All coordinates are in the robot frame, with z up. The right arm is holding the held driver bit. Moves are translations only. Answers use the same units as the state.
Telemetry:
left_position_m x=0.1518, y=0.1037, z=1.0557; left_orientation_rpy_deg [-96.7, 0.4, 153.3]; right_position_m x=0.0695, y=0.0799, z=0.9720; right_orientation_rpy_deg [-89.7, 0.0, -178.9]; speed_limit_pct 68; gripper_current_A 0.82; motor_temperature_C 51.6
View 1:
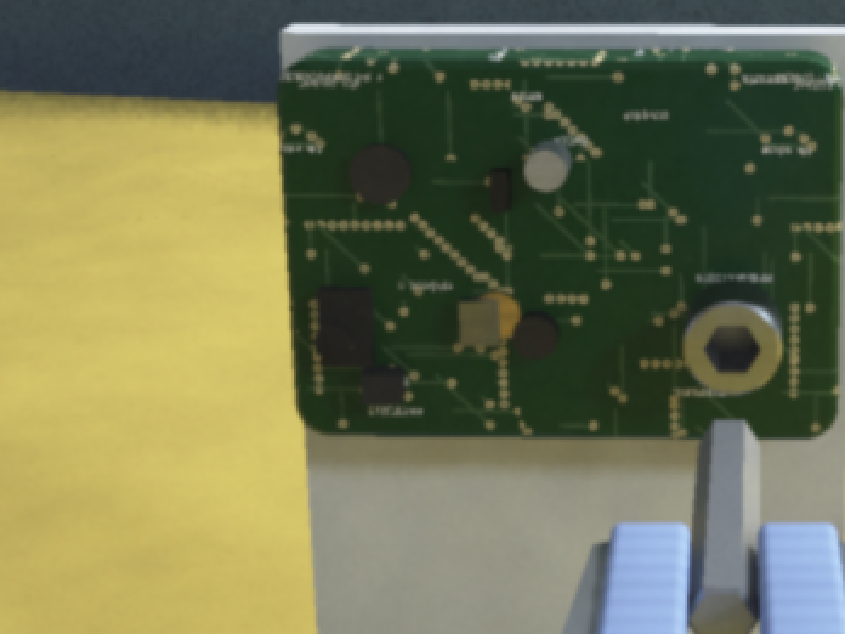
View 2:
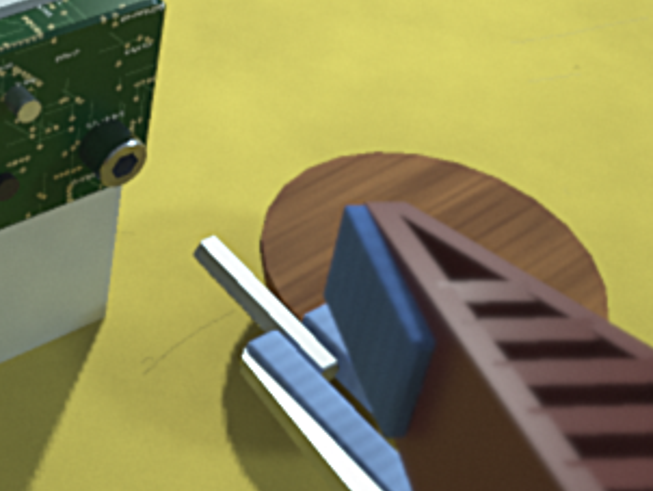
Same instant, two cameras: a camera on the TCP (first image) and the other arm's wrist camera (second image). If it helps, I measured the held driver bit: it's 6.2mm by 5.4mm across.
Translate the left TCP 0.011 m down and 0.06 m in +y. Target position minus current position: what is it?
x=0.0000, y=0.0600, z=-0.0110
